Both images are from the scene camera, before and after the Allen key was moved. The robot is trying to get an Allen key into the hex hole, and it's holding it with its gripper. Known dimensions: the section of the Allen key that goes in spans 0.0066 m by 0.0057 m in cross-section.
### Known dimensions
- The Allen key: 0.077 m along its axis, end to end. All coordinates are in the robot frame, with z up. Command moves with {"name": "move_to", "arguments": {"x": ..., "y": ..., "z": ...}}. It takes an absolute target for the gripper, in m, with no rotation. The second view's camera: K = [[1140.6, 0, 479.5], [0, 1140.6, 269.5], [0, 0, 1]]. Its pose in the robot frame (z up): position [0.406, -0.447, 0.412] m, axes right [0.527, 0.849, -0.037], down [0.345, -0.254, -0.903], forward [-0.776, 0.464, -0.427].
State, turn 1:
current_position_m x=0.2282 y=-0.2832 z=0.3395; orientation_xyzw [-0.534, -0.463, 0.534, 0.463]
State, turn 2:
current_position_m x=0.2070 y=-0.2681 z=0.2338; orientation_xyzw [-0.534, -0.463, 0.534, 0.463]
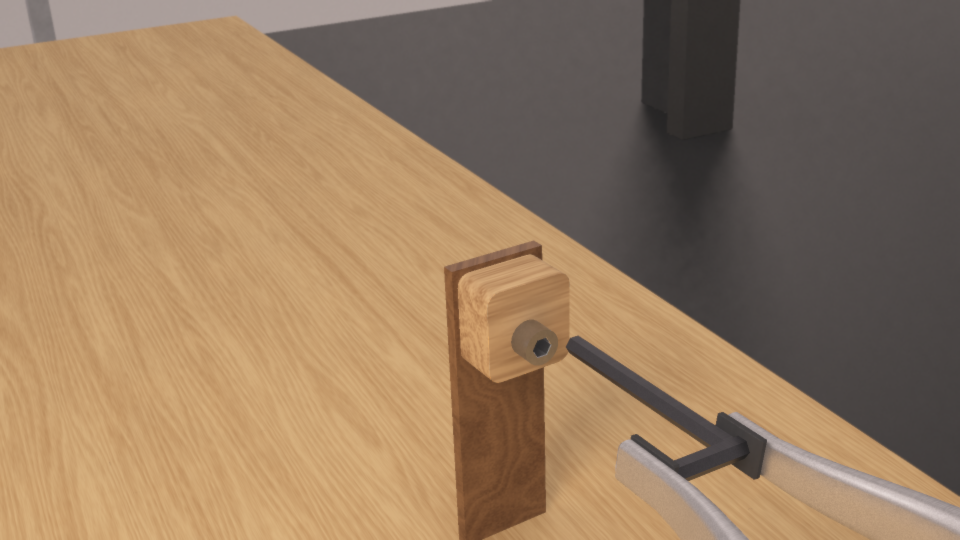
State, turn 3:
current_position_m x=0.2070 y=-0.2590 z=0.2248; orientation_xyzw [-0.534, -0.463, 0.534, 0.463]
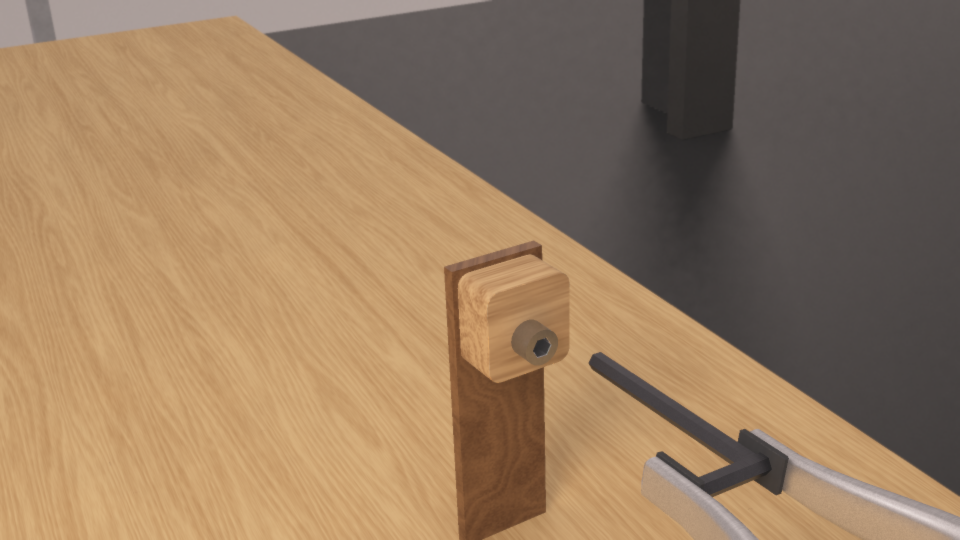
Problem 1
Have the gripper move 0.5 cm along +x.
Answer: {"name": "move_to", "arguments": {"x": 0.2120, "y": -0.2590, "z": 0.2248}}
